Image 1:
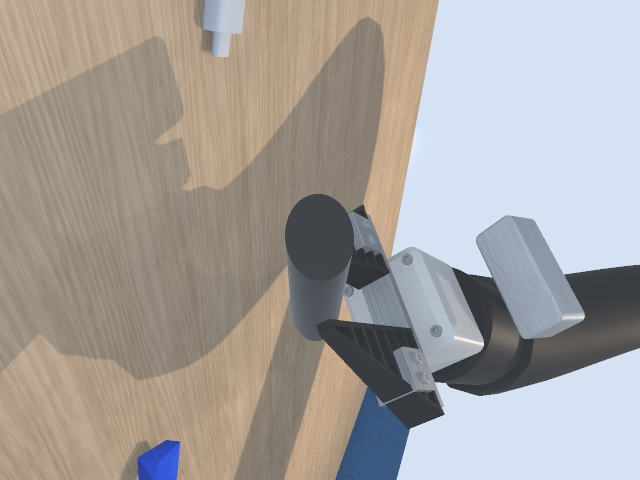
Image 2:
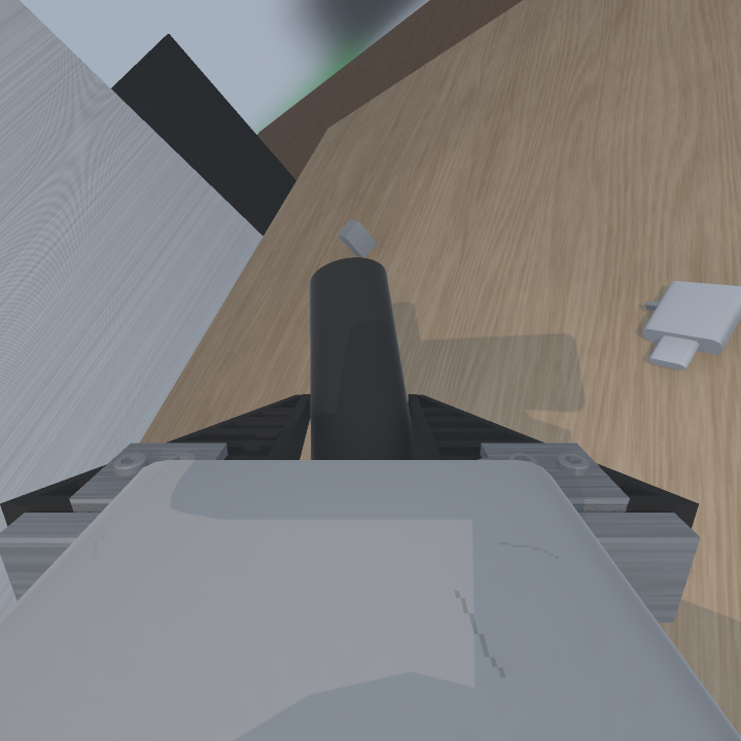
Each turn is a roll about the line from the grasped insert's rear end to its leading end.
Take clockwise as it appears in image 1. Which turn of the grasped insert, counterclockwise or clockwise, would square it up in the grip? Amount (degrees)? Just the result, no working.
13 degrees counterclockwise
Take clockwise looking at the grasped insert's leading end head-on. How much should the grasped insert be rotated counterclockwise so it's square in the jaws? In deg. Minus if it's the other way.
13
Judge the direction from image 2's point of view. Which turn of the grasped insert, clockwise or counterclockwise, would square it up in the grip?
clockwise
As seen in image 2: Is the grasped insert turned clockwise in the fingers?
no
